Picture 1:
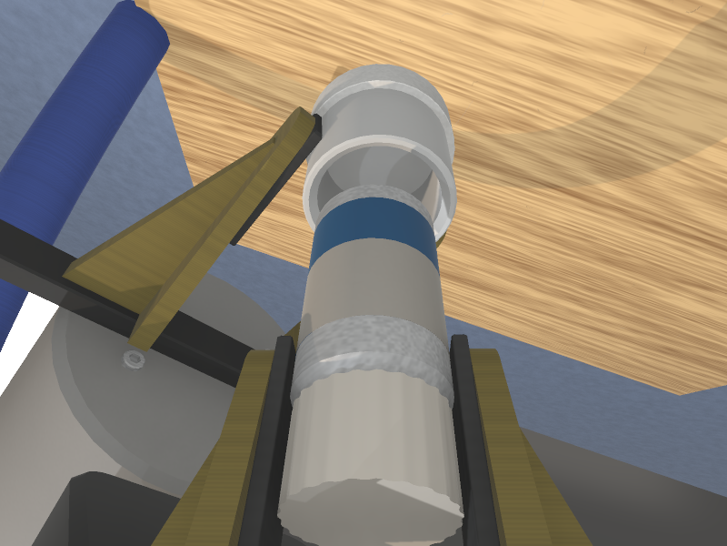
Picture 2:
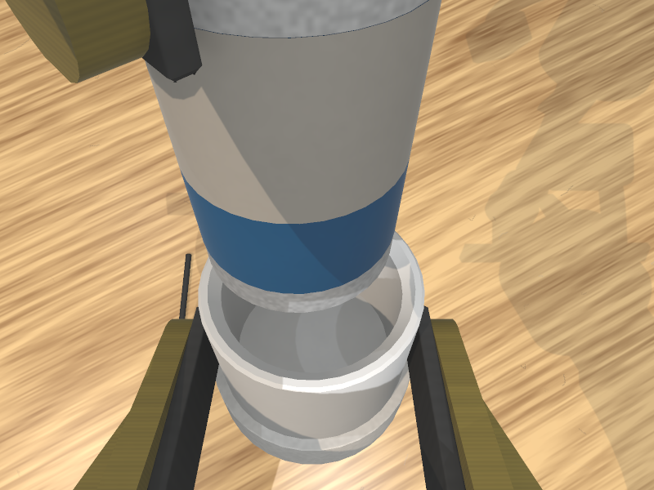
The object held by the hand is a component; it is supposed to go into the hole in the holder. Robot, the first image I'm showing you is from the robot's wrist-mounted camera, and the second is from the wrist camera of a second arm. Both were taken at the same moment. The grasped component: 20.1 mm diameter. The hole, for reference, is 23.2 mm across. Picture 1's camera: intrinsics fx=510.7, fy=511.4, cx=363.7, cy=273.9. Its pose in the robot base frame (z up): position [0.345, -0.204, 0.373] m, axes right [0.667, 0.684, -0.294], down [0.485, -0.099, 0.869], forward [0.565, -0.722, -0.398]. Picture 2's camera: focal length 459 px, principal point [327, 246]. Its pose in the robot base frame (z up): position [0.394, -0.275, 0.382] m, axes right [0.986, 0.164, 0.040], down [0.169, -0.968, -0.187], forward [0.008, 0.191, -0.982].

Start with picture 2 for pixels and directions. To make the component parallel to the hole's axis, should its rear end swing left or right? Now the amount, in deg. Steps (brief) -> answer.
Leading end at [300, 243]
20 mm back along its center line: [292, 88]
If it were straight, that would be at [292, 88]
The difference has a component of 0.0 px left
At about 12.66 px/mm, that's 0.0 / 12.66 = 0.0 mm
Its rear end leans asin(0.0 / 20) = 0° that way
=> 0°
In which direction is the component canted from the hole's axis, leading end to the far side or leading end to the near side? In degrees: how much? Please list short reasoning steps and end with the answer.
Leading end at [300, 243]
20 mm back along its center line: [292, 88]
If it were straight, that would be at [292, 88]
The difference has a component of 0.2 px to the far side
At about 7.36 px/mm, that's 0.2 / 7.36 = 0.0 mm
Its rear end leans asin(0.0 / 20) = 0° that way
=> 0°
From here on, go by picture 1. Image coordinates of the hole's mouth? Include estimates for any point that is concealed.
[379, 206]
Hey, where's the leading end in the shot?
[374, 227]
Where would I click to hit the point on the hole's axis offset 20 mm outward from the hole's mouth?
[379, 282]
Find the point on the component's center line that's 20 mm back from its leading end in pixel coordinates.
[373, 313]
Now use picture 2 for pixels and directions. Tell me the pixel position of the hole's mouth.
[311, 280]
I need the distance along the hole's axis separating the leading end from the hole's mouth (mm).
7.4
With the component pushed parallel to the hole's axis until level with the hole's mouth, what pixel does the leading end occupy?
[302, 279]
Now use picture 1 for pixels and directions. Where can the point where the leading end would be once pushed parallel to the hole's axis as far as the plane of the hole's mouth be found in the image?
[374, 202]
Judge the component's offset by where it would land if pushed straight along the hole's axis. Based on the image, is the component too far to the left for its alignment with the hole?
Yes
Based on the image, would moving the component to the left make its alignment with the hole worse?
Yes
